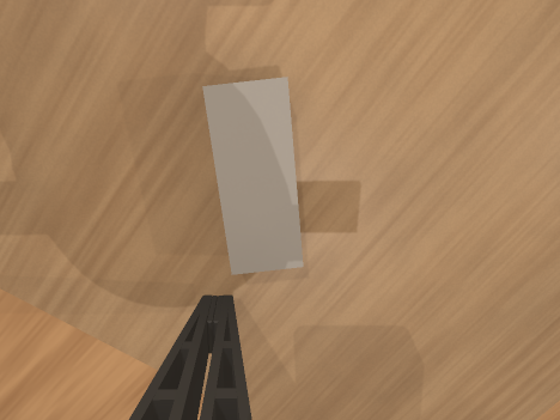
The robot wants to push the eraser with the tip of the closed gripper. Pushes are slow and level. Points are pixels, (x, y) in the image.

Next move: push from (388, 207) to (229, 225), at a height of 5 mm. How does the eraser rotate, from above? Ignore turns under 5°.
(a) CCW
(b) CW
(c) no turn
b
